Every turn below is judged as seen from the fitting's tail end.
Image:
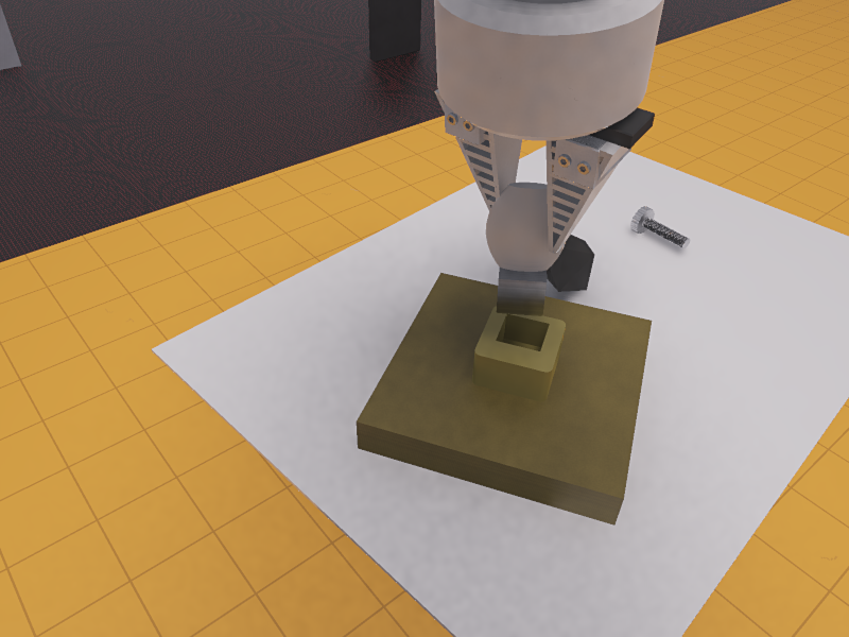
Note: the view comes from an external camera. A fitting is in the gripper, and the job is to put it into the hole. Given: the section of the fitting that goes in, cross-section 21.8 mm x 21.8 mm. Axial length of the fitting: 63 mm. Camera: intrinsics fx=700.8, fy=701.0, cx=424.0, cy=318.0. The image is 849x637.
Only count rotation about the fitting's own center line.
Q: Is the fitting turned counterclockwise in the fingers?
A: Yes
